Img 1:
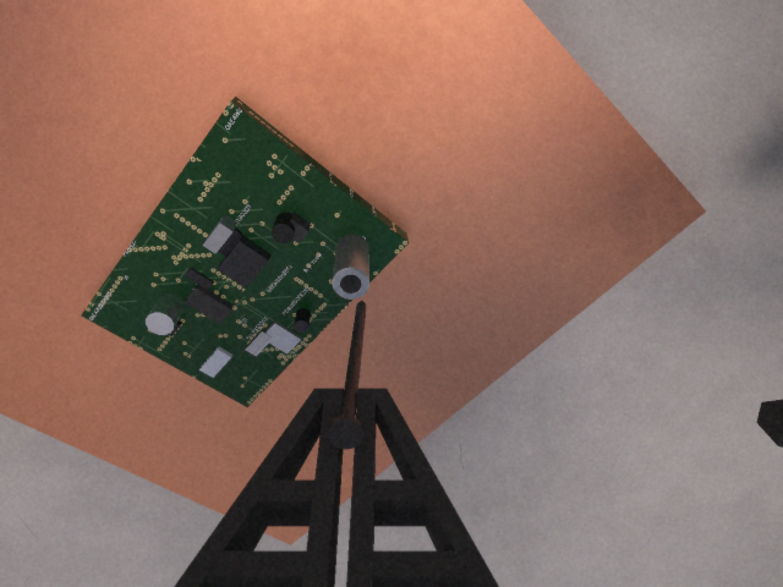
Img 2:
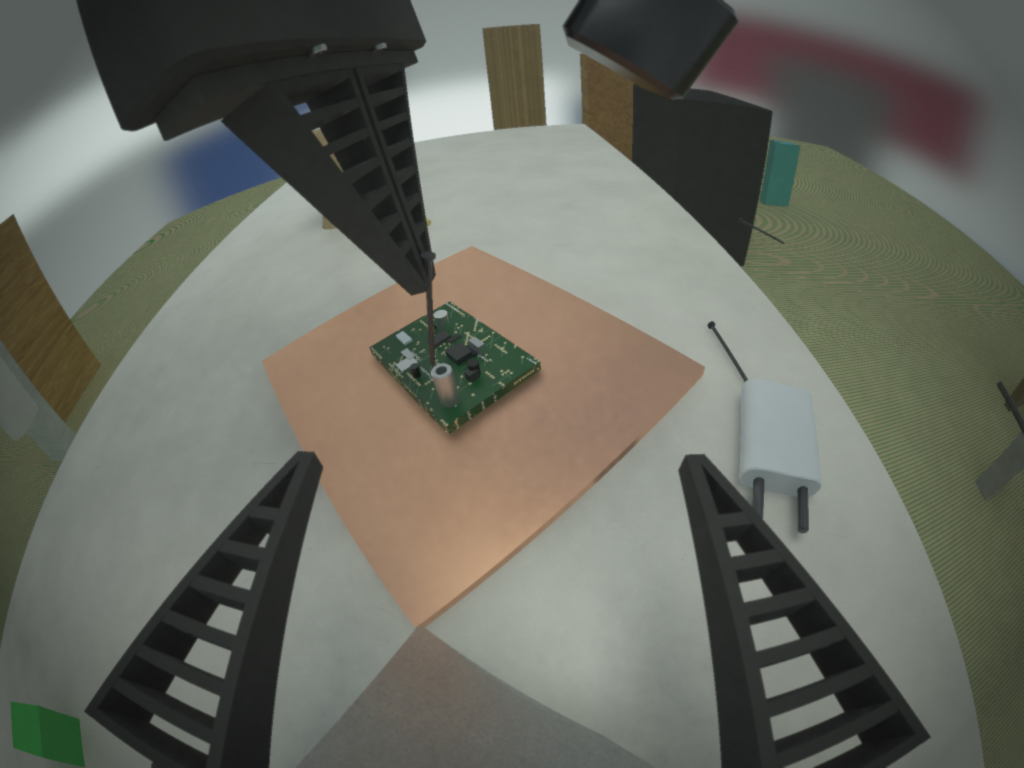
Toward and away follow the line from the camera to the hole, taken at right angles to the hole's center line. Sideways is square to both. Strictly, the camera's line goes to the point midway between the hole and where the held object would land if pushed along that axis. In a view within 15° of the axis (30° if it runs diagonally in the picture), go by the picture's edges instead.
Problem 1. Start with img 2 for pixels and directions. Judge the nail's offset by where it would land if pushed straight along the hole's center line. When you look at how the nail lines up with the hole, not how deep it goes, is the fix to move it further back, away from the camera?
Yes
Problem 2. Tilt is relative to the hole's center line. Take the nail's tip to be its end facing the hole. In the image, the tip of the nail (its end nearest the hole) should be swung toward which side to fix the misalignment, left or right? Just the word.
right
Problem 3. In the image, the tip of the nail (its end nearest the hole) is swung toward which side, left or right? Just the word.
left
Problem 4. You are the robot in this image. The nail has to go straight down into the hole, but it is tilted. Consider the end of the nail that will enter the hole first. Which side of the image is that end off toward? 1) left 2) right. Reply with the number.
1
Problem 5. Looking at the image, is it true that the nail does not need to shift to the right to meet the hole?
No
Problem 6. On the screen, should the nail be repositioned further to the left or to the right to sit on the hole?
It should be repositioned further to the right.
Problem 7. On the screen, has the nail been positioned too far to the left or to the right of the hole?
It has been positioned too far to the left.
